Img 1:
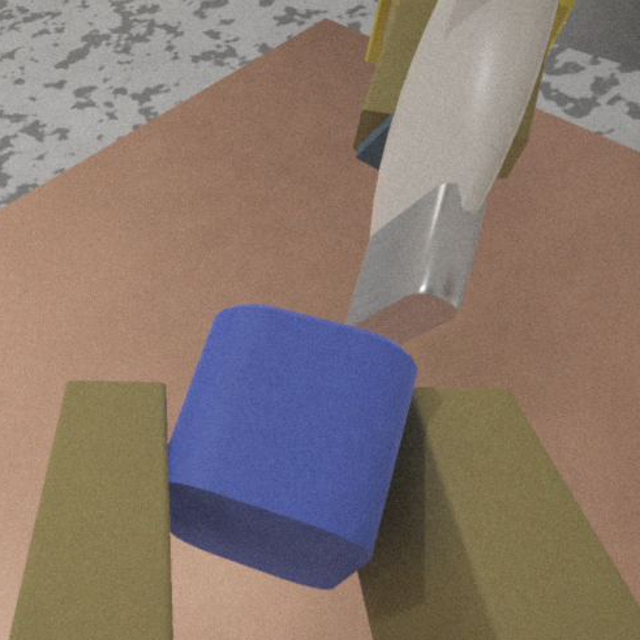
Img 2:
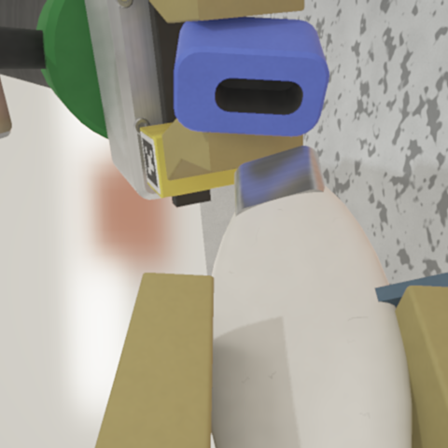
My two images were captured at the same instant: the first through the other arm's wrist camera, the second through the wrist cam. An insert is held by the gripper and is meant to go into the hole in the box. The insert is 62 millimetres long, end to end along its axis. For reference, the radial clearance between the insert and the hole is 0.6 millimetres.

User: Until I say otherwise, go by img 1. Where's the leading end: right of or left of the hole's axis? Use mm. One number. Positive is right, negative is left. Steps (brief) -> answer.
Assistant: Leading end at [396, 324], hole at [300, 392]
Gap along the axis ≈ 11.8 mm
Pushed straight in, it lands at [369, 425]
Its miss has a component of 75.5 px right
Scale that way ≈ 10.53 px/mm
Offset = 75.5 / 10.53 = 7.2 mm
So: +7.2

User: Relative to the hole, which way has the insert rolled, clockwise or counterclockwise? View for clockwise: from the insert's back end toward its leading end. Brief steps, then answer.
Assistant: Across its leading end, its midline runs from [374, 313] to [417, 335]
Matched to the hole, that would run from [369, 318] to [422, 331]
So it's rolled about 24° counterclockwise
So: counterclockwise

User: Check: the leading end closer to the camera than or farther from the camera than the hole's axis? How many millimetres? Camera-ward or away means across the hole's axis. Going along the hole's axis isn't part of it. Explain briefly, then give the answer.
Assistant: Img 1: leading end at [396, 324], hole at [300, 392]
Img 2: leading end at [275, 166], hole at [258, 97]
Let g be the gap along the axis, d the offset away from img 1's camera, and s the offset to the right in img 1
s ≈ 7.2 mm
In img 1 it looks 9.6 mm out along the axis: 0.92 g - 0.38 d + 0.02 s = 9.6
In img 2 it looks 1.9 mm across the axis (right is positive): 0.97 d - 0.25 s = 1.9
Solving: g = 11.9 mm, d = 3.8 mm
So: farther, 3.8 mm

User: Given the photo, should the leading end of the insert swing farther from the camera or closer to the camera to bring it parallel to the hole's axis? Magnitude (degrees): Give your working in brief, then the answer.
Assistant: Leading end at [396, 324]
30 mm back along its center line: [454, 109]
If it were straight, that would be at [454, 109]
The difference has a component of 0.0 px farther from the camera
At about 6.71 px/mm, that's 0.0 / 6.71 = 0.0 mm
Its back end leans asin(0.0 / 30) = 0° that way
So: 0°

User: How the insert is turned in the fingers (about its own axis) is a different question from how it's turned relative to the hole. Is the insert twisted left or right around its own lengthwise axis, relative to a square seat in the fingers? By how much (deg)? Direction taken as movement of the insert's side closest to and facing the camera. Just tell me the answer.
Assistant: right, 24°

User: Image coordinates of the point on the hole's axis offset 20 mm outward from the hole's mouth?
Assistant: [350, 227]

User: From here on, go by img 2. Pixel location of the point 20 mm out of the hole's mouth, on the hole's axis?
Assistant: [264, 156]

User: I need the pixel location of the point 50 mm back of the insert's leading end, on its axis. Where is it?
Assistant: [305, 415]

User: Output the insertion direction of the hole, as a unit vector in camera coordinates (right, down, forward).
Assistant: [0.03, -0.73, 0.68]

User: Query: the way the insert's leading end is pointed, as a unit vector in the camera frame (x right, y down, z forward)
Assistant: [0.03, -0.73, 0.68]

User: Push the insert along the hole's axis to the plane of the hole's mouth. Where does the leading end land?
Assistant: [271, 132]
